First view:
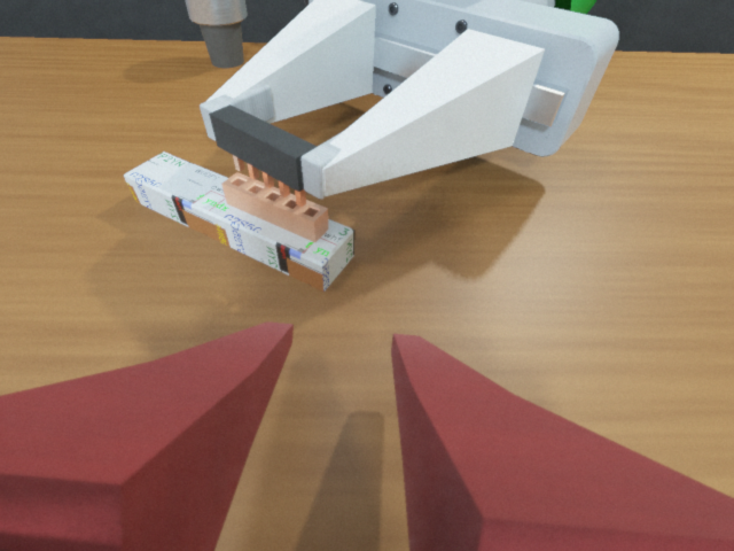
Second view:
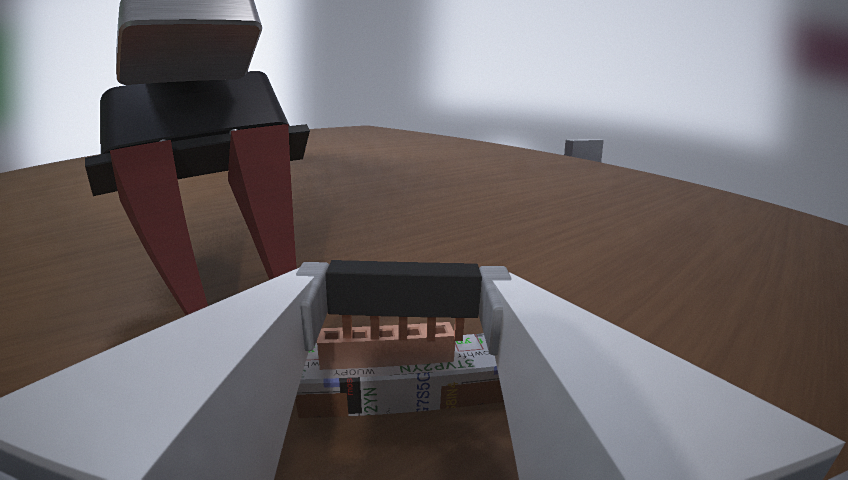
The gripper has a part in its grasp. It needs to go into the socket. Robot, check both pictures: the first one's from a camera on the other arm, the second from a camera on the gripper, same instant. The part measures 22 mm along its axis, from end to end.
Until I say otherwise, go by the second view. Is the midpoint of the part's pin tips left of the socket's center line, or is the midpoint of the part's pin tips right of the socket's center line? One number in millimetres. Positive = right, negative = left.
+5

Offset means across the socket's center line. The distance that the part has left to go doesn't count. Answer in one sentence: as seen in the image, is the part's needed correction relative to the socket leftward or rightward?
Its needed correction is leftward.
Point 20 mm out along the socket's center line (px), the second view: [385, 270]
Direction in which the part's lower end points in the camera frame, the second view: [-0.03, 0.94, 0.33]

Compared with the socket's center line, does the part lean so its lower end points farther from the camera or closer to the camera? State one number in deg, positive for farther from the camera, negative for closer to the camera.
0

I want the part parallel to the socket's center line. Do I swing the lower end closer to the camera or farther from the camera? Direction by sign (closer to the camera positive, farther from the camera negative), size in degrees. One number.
0
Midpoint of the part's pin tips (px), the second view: [402, 338]
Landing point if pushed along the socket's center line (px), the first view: [269, 186]
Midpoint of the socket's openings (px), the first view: [273, 195]
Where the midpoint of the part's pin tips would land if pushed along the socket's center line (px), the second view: [402, 338]
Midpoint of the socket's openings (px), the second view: [385, 332]

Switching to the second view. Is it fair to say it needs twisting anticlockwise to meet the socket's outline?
Yes

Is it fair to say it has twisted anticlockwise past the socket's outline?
No
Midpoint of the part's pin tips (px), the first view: [269, 185]
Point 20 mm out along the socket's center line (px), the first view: [264, 143]
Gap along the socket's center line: 0 mm

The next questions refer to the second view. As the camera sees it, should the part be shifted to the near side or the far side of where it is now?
the far side

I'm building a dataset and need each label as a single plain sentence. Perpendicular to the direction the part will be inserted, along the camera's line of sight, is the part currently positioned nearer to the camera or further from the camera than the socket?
It is positioned nearer to the camera.
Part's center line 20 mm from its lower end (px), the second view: [403, 274]
